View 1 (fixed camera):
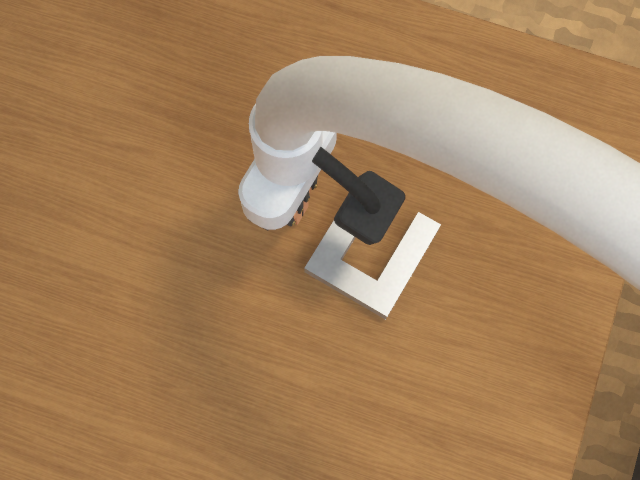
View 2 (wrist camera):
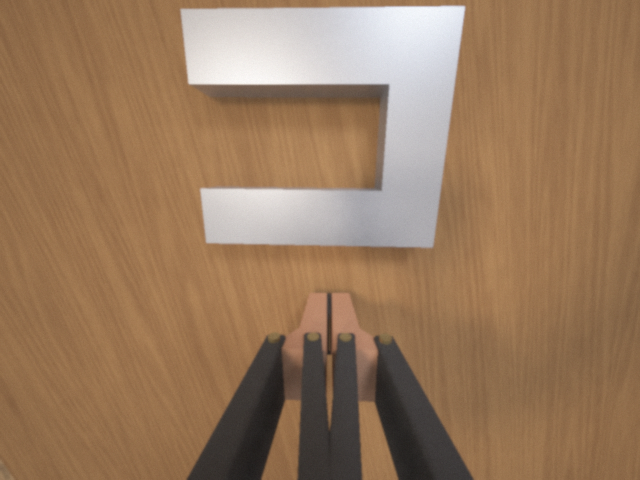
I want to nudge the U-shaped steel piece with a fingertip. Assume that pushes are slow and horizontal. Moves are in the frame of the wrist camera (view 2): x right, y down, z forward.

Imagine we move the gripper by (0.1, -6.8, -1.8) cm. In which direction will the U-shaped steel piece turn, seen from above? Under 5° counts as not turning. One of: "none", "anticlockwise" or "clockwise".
none

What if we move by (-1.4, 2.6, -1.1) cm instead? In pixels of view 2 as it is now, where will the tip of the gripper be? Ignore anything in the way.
(302, 369)

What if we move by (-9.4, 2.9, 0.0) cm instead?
(160, 364)
